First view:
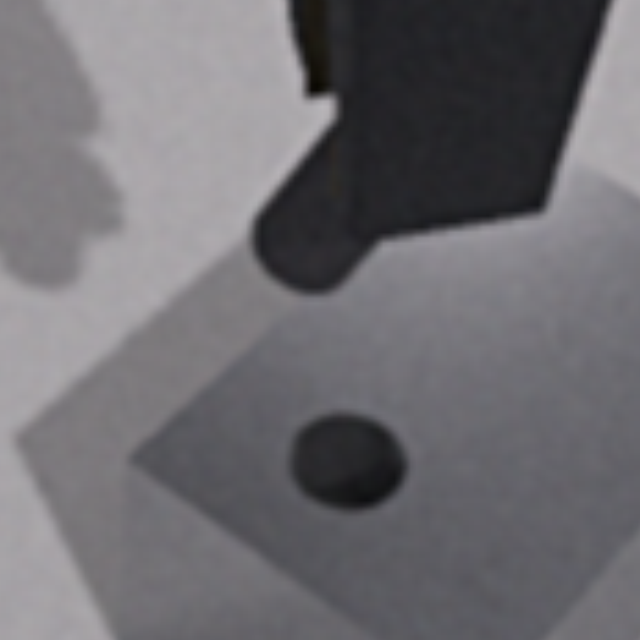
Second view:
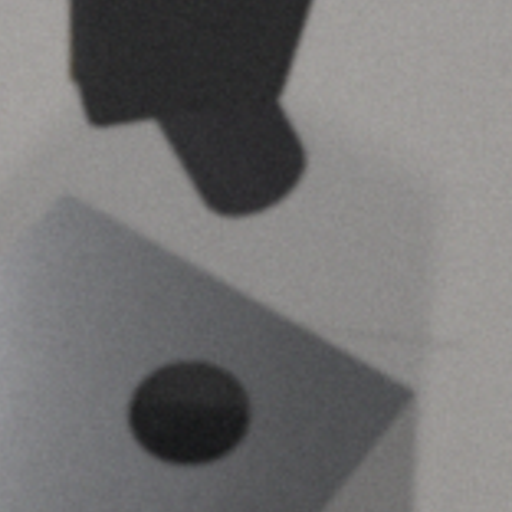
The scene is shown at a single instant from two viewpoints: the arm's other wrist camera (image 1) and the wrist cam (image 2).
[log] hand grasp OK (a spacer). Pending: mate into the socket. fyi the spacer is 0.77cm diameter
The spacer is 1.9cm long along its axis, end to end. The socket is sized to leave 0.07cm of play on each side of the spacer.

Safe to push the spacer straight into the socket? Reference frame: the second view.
Not yet. Swing the spacer's top 20° right and 9° to the near side, pivoting on its lower end. Shift the spacer 6 mm left and 1 mm to the near side. Then slide it straight in.
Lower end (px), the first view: [301, 245]
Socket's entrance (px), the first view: [347, 461]
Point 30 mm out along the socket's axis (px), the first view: [388, 197]
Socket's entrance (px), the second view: [189, 412]
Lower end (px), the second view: [253, 173]
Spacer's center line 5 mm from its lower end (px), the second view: [224, 122]
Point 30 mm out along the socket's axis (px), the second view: [167, 156]
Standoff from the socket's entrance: 26 mm
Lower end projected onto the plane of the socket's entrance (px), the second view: [263, 393]
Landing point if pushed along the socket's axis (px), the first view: [274, 471]
